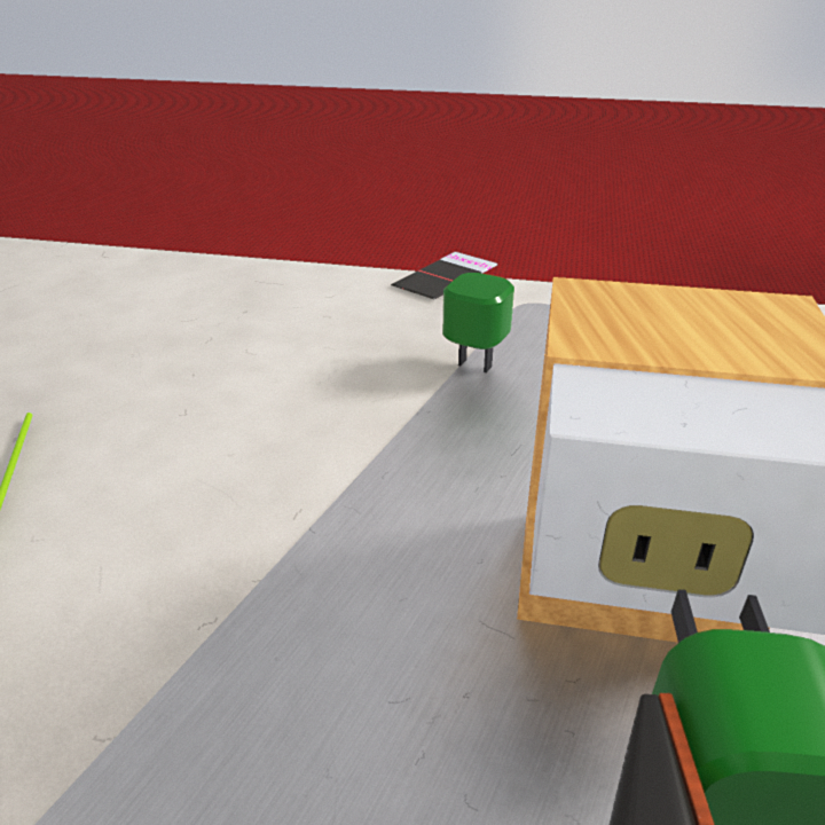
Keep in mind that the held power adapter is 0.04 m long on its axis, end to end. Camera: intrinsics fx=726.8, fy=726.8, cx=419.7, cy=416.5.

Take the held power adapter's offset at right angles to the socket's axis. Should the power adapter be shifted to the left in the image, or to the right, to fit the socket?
It should be shifted to the left.
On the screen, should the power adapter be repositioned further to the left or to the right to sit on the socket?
It should be repositioned further to the left.
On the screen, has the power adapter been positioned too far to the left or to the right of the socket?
It has been positioned too far to the right.
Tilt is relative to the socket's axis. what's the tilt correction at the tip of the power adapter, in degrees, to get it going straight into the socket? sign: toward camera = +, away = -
-3°
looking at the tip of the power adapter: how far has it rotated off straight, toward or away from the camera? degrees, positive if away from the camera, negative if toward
-3°
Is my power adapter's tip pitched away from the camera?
No.
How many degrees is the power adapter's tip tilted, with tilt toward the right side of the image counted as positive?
-5°
